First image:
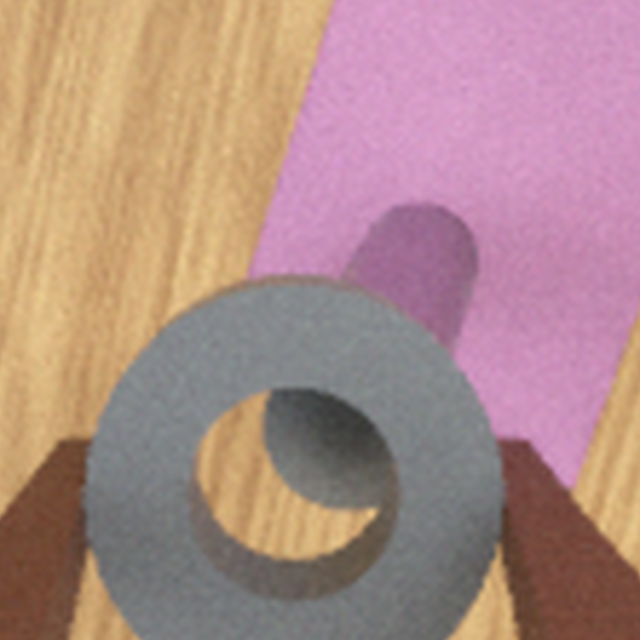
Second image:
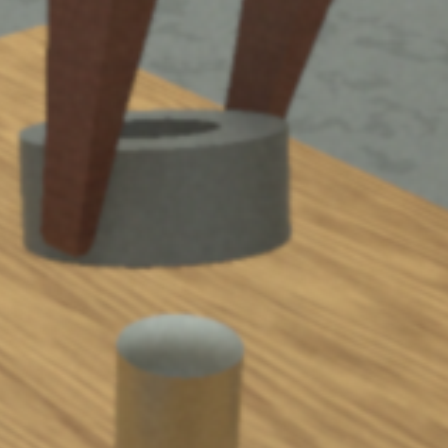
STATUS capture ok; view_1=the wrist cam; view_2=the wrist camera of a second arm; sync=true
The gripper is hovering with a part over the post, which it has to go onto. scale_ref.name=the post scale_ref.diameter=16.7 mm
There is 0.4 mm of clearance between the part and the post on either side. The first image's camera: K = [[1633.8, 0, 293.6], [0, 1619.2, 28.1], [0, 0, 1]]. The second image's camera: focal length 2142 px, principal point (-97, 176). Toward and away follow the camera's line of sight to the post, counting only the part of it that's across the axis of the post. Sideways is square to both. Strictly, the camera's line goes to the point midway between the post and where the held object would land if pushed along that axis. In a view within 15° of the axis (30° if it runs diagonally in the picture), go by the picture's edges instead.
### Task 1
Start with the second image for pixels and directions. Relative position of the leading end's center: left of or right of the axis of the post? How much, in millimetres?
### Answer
Left, 3.6 mm

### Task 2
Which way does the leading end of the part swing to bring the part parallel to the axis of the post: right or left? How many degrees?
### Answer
Left, 4 degrees

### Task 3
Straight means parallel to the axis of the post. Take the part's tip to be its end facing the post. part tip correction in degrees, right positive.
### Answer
-4

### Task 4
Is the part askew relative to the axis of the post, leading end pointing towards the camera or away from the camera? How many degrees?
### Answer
Towards, 16 degrees

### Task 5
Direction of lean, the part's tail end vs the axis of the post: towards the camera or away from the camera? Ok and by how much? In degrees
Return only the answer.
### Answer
Away, 16 degrees
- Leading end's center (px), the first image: (294, 461)
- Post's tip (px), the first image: (343, 432)
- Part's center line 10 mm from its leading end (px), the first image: (294, 483)
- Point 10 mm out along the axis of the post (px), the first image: (326, 471)
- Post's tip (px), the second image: (180, 345)
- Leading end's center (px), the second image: (156, 241)
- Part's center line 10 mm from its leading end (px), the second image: (153, 164)
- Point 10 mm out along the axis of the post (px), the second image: (182, 278)
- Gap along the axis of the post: 15.4 mm
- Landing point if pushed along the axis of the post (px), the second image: (152, 344)
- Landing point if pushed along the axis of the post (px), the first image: (323, 403)

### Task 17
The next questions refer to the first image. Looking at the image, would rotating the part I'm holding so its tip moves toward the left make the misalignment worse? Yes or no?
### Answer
Yes

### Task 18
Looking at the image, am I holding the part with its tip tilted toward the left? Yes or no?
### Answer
Yes
